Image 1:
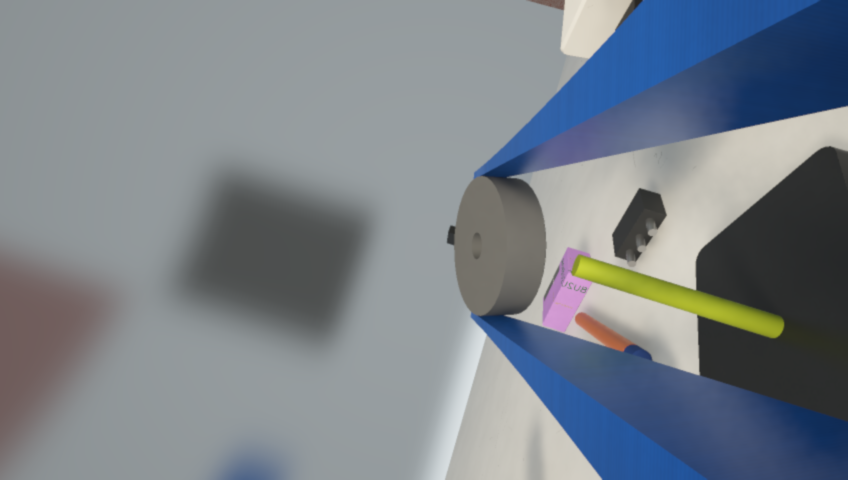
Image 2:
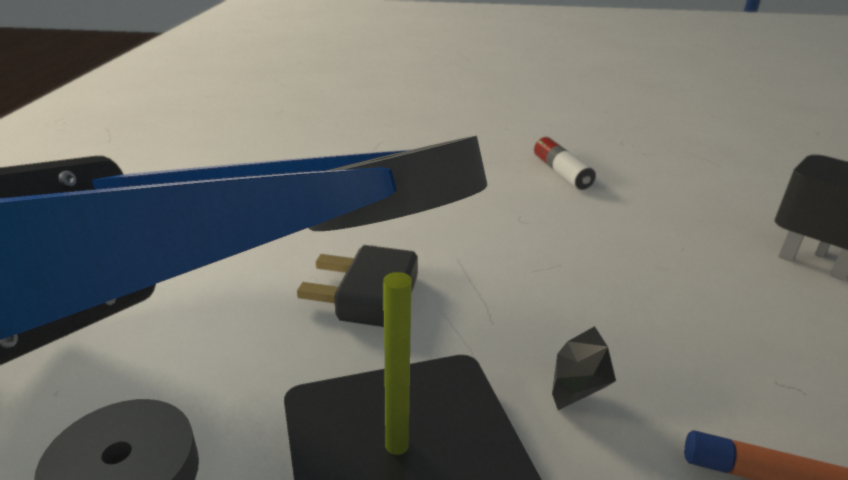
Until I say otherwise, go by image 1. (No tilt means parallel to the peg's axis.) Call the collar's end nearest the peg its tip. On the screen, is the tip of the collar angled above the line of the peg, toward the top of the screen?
Yes
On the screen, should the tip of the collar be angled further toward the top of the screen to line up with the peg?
No
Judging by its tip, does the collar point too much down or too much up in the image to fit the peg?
up
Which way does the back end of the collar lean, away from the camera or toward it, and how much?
Toward the camera, 21 degrees.
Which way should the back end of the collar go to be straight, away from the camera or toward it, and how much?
Away from the camera, 21 degrees.
